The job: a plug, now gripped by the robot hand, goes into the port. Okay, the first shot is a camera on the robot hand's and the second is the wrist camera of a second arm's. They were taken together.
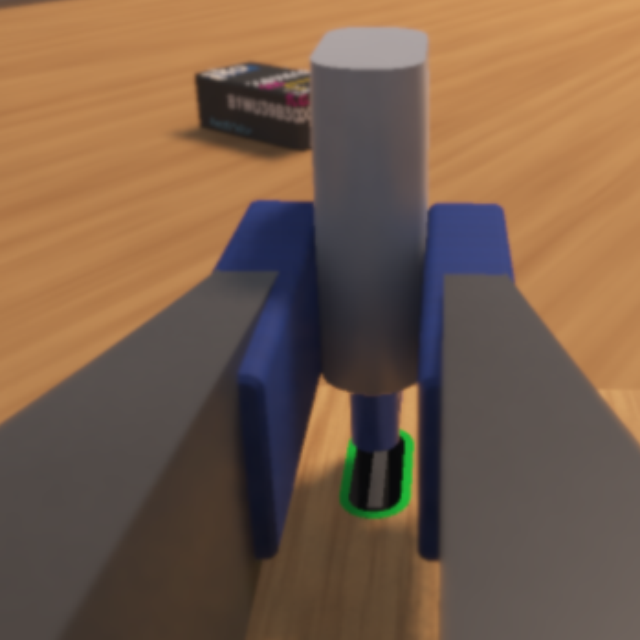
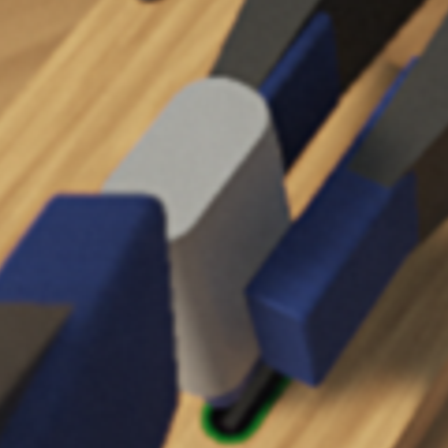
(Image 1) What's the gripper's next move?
It's lined up and straight, so slide it straight in.
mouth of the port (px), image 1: [378, 469]
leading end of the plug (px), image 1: [378, 414]
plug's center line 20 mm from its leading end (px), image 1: [375, 259]
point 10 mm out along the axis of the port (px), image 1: [376, 399]
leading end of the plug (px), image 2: [244, 356]
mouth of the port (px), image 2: [253, 385]
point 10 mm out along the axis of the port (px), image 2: [242, 349]
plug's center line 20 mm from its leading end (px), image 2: [219, 275]
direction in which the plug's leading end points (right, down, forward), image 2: [0.02, 0.47, 0.89]
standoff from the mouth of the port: 8 mm
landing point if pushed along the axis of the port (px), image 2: [252, 384]
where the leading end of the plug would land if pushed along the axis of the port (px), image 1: [379, 469]
